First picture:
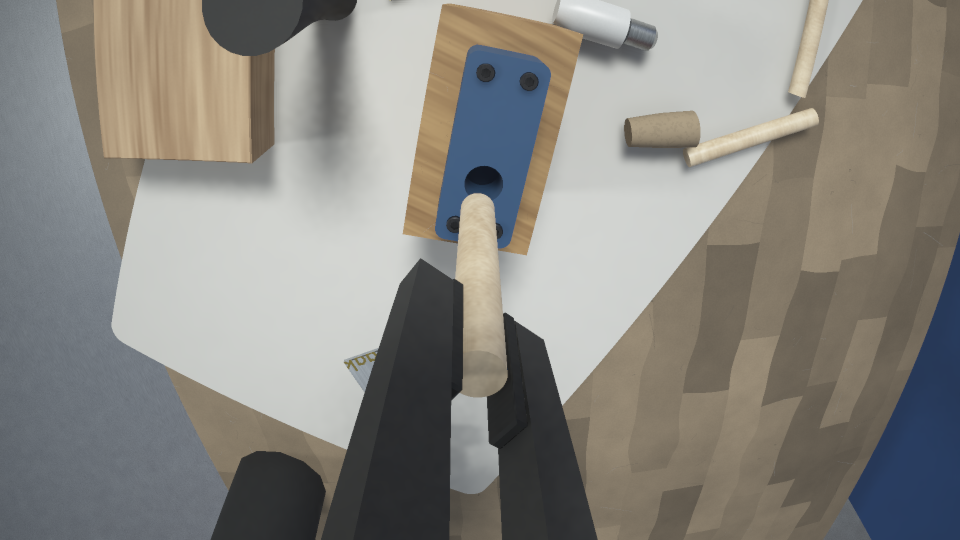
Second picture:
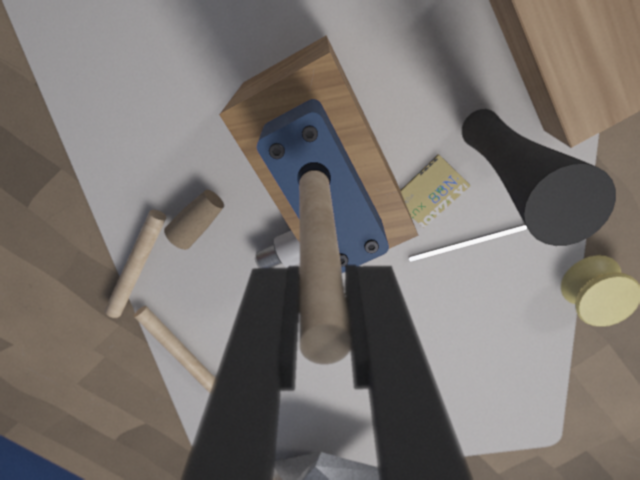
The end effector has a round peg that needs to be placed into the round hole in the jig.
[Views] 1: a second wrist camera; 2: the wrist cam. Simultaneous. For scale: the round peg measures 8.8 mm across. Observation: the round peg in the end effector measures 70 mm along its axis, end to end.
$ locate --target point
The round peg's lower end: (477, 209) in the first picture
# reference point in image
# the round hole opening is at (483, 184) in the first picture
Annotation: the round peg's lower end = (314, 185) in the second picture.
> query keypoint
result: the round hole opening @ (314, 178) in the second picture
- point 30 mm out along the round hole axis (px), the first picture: (487, 227)
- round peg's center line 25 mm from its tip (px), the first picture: (477, 248)
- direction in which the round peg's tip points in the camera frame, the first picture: [0.00, -0.45, 0.89]
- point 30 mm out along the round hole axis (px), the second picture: (313, 218)
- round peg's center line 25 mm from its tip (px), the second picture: (316, 223)
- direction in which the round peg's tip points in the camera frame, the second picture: [-0.05, -0.49, 0.87]
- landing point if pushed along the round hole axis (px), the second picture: (314, 169)
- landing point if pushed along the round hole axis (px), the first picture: (476, 191)
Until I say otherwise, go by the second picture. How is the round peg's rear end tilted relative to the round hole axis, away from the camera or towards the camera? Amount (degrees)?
1° away
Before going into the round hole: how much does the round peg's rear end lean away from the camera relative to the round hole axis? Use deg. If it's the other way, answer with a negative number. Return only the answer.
+1
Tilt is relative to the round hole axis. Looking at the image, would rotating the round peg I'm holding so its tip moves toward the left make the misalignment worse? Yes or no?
Yes
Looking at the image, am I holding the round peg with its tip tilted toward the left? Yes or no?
Yes
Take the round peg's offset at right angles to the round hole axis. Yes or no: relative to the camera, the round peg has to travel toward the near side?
No
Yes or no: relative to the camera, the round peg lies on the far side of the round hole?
No
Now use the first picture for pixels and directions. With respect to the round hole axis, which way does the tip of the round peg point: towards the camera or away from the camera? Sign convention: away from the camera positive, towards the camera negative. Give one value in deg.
+2
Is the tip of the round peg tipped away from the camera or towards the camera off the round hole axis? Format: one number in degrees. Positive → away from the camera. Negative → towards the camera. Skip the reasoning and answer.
+2
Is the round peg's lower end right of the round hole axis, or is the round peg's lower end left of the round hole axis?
left
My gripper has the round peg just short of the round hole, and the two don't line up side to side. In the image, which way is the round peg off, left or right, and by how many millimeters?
Left, 2 mm
